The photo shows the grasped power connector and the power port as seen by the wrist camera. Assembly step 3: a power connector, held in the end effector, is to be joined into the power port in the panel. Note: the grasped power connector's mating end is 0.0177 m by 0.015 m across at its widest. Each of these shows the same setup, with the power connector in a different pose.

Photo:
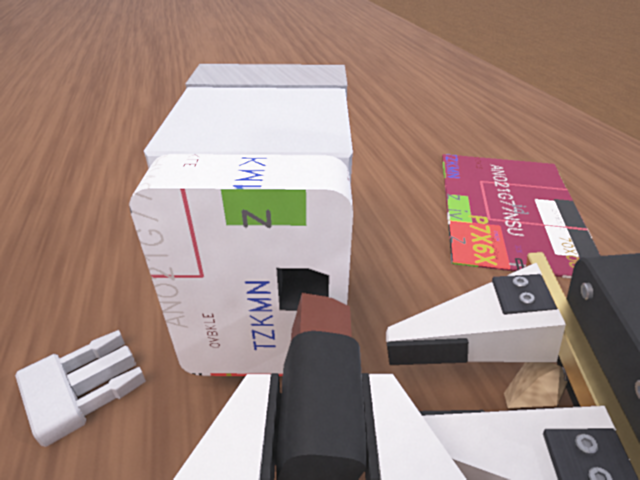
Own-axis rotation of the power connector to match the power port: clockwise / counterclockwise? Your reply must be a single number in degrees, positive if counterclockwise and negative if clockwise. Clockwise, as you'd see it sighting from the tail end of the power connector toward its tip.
12

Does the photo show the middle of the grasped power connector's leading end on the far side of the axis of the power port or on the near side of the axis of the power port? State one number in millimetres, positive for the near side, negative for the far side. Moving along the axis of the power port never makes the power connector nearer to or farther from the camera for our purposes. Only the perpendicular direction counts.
-7.7

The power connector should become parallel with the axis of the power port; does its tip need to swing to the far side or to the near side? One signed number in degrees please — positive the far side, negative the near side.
3

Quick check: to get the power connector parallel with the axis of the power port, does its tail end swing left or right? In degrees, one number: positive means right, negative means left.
0

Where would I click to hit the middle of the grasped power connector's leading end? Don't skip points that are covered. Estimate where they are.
(320, 315)

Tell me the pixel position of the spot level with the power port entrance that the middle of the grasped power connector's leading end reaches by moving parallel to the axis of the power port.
(320, 308)

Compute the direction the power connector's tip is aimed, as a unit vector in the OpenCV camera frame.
[0.01, -0.67, 0.74]

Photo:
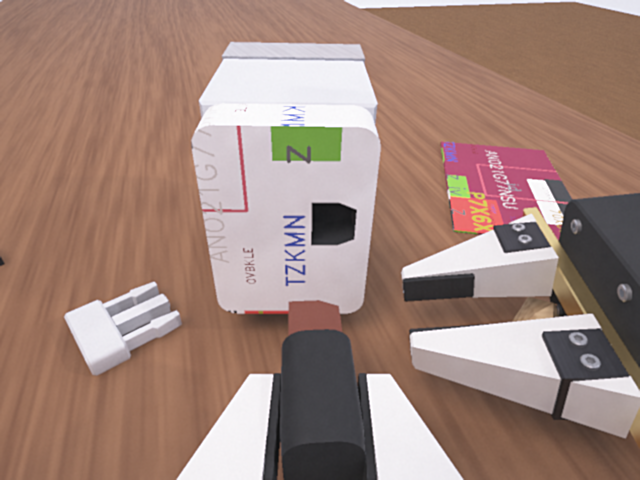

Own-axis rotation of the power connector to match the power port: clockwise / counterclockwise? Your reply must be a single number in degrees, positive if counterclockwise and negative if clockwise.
-1

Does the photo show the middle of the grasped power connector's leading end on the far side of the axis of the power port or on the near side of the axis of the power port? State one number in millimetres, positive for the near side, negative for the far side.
-14.6

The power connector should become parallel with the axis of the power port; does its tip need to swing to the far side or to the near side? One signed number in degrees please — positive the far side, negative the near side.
-2

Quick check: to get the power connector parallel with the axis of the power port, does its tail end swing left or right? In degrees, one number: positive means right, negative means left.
-2

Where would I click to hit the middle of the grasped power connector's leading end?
(314, 320)

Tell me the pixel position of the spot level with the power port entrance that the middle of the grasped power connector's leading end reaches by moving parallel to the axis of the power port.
(313, 258)

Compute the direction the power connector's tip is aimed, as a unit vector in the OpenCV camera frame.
[-0.06, -0.58, 0.81]

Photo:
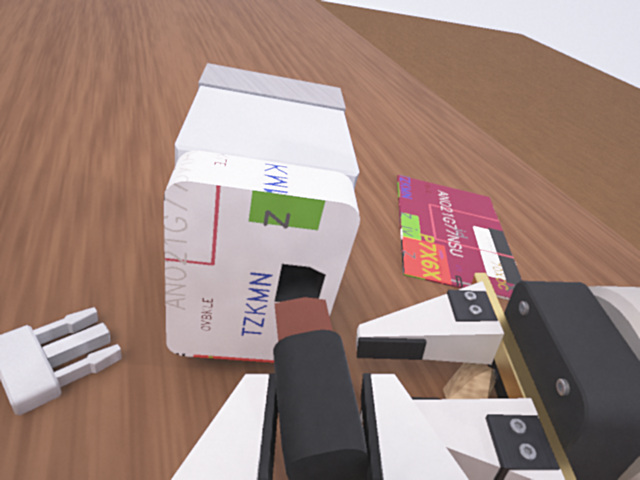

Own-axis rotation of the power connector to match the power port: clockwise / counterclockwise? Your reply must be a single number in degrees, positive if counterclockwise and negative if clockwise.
-18

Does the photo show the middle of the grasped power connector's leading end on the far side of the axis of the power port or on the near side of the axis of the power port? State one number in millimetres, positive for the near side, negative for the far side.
3.1

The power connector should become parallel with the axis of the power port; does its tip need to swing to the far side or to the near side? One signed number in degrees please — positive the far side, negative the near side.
2

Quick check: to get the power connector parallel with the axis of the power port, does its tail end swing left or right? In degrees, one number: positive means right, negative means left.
-5

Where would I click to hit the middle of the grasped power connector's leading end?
(303, 316)

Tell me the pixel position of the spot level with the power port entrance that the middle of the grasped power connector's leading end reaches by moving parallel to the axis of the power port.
(301, 278)

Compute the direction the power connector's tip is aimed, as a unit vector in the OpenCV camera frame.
[-0.16, -0.64, 0.75]

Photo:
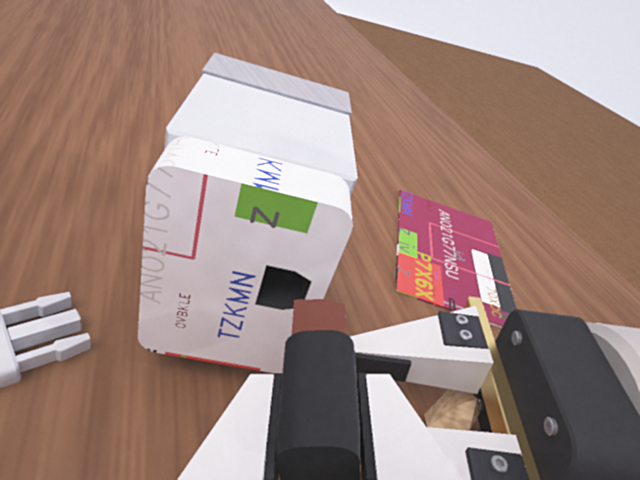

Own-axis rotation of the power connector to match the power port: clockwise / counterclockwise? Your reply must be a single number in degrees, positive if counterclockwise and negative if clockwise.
-19

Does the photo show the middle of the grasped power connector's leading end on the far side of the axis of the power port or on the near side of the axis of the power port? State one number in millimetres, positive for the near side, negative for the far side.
-2.2

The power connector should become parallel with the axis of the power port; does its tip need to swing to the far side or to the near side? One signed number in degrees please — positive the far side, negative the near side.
0

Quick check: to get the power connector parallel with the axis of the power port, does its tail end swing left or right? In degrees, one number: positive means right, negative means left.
1

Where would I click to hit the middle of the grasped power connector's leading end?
(321, 318)

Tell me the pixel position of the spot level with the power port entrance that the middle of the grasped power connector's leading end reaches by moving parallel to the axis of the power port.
(321, 296)

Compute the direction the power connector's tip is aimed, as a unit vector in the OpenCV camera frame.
[0.01, -0.61, 0.79]
